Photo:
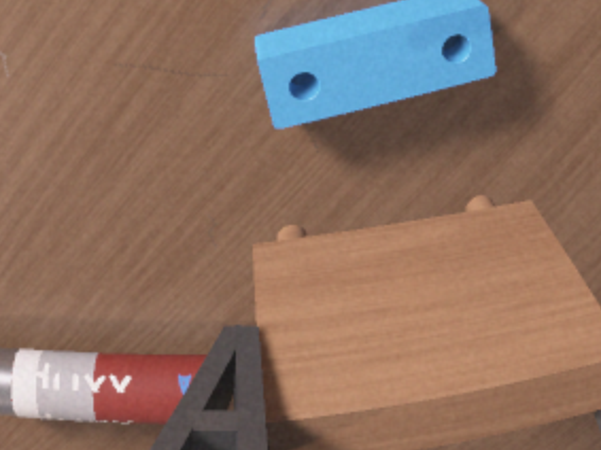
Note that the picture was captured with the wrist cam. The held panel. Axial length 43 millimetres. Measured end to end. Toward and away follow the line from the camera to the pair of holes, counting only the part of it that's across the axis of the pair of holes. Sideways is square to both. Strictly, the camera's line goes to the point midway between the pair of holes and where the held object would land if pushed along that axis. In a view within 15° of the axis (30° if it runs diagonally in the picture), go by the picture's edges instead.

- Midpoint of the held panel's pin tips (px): (386,221)
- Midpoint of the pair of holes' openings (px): (381,67)
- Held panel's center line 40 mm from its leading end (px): (446,402)
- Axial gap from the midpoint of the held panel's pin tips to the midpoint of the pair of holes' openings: 33 mm
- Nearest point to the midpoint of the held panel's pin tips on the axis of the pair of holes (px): (426,148)
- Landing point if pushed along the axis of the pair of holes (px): (352,129)
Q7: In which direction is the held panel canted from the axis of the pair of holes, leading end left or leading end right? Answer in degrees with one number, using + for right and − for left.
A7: +1
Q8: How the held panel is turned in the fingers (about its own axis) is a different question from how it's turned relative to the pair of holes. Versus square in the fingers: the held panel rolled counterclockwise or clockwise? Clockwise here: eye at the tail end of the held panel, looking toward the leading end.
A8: Counterclockwise
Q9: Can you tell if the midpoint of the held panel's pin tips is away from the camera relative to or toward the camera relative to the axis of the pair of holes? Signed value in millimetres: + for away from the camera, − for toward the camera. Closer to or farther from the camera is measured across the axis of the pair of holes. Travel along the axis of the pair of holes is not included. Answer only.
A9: +9
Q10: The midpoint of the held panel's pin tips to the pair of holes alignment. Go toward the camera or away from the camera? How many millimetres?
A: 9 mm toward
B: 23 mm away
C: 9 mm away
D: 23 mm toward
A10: A
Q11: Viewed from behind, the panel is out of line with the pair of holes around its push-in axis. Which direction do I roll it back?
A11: Counterclockwise
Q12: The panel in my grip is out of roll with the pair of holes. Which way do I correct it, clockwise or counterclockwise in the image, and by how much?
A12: Counterclockwise, by 6°.
